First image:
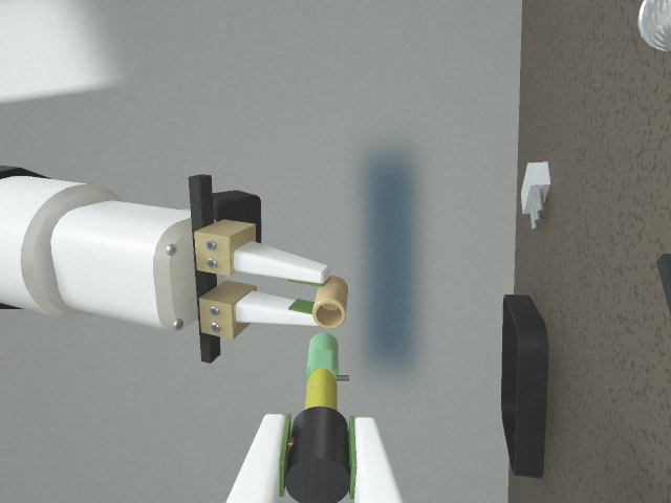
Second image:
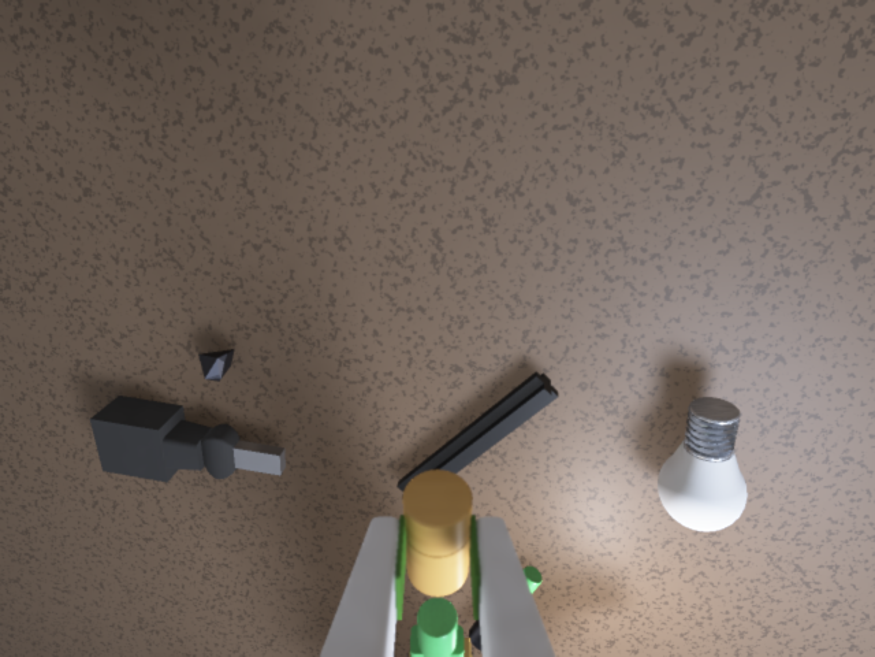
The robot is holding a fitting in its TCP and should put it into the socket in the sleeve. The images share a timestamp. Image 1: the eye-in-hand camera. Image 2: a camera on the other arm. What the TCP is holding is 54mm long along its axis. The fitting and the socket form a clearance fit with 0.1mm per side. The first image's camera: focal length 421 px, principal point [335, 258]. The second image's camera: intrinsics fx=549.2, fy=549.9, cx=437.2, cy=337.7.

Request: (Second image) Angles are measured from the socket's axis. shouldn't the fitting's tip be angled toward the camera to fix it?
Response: no
